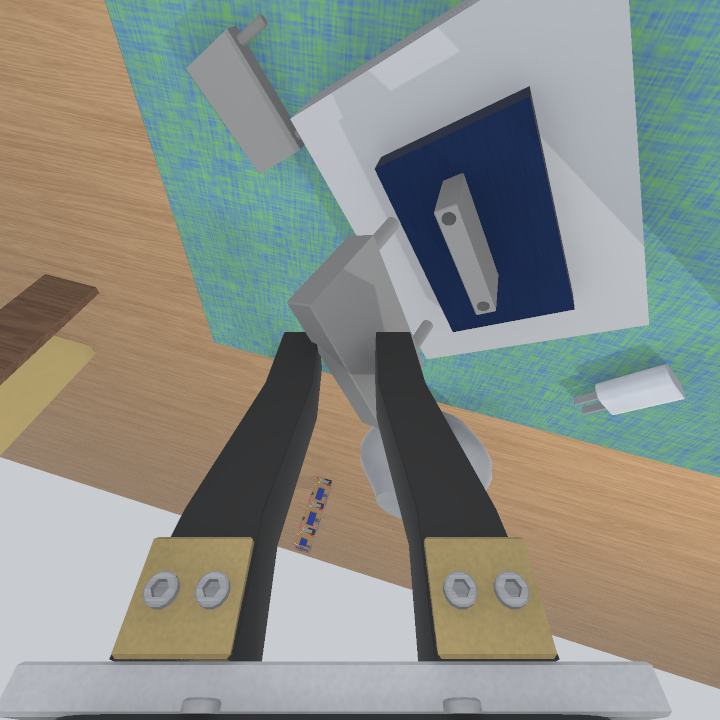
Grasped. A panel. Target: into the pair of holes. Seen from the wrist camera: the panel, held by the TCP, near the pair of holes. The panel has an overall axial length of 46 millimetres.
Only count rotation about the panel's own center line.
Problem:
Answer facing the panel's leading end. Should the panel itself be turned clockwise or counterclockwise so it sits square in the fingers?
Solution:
counterclockwise

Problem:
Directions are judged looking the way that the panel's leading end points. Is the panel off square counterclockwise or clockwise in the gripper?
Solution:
counterclockwise
